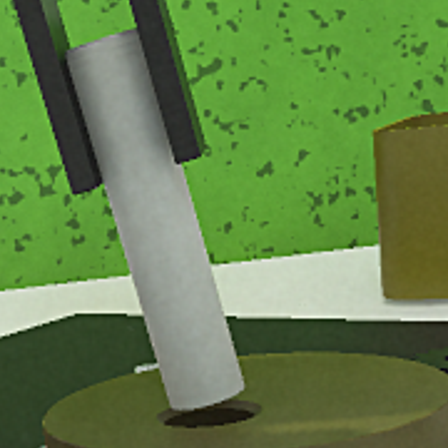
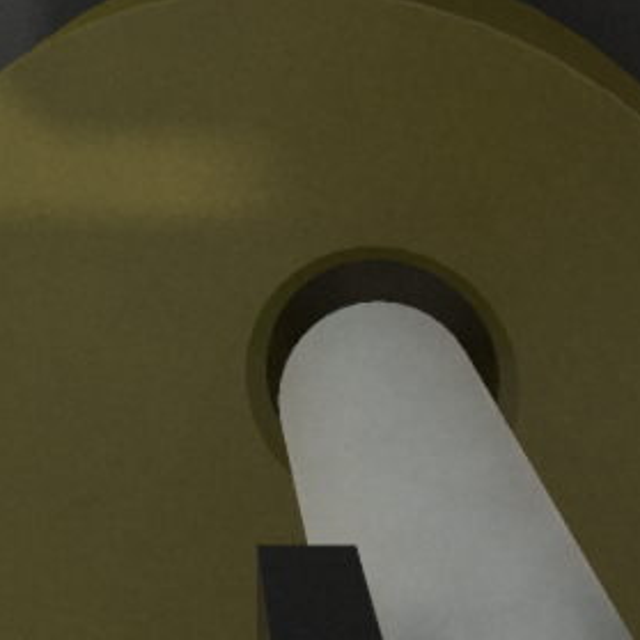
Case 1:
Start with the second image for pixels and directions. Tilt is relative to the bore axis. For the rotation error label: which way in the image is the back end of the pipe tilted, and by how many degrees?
Right, 10°
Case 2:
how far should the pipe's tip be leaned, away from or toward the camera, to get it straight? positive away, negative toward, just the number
-3°
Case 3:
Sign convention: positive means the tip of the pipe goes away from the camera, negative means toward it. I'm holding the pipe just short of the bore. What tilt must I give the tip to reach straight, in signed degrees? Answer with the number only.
-3
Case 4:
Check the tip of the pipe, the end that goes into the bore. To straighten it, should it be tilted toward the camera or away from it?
Toward the camera
